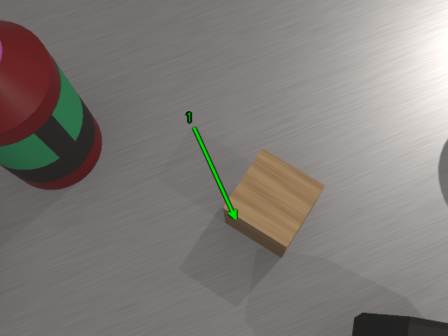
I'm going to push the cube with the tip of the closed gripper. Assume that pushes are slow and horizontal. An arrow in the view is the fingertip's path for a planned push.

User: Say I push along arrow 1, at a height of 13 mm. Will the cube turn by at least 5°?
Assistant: Yes.
